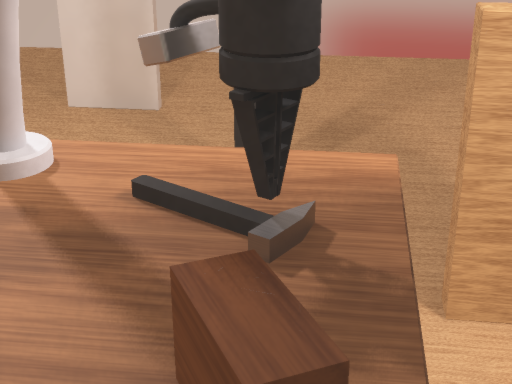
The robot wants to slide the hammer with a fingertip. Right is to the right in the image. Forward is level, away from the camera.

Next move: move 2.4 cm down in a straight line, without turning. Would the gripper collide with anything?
Yes.
